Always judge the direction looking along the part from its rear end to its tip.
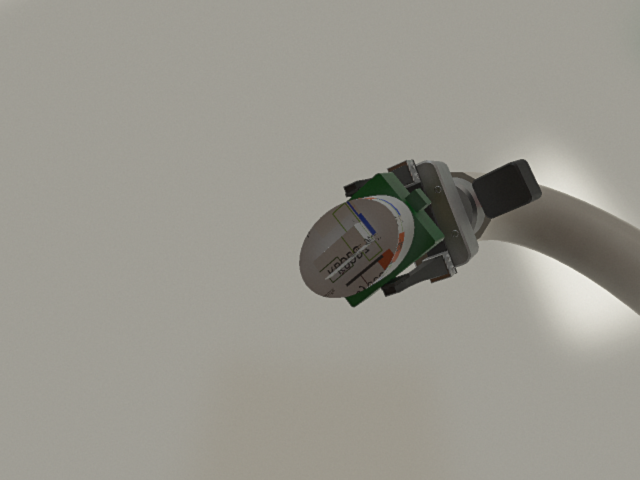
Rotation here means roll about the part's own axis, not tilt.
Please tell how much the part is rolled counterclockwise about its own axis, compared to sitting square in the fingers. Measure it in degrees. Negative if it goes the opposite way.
-18
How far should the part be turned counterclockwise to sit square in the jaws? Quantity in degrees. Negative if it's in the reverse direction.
18
